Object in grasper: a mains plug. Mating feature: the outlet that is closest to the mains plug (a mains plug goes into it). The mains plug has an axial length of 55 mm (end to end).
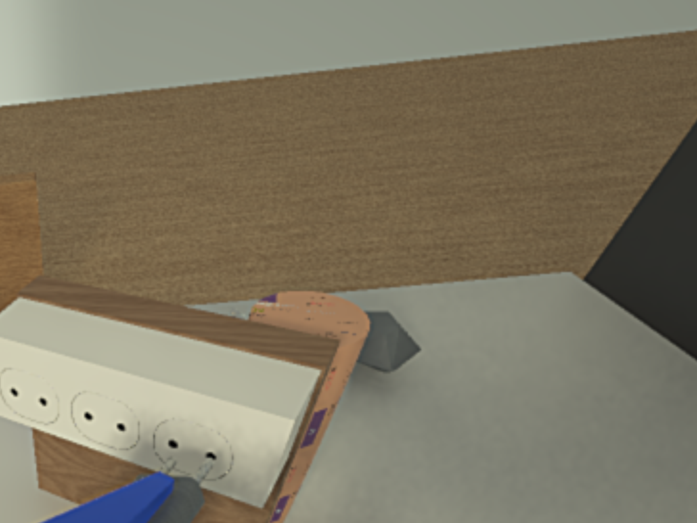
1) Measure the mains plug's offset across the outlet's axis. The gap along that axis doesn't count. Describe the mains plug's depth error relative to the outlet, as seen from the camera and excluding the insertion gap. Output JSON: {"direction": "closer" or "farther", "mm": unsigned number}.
{"direction": "closer", "mm": 6}
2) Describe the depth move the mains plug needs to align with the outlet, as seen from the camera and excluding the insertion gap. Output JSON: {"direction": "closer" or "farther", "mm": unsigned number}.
{"direction": "farther", "mm": 6}
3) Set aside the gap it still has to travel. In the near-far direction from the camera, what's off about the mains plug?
It's too near the camera.
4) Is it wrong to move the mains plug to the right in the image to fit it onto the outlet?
Yes
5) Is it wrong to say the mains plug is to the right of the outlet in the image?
No
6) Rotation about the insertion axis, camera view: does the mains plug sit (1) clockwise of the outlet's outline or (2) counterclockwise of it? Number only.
2
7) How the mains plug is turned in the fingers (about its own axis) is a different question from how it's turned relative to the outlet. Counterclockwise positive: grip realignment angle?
-24.6°
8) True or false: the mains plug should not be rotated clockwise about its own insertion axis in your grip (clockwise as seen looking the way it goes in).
False
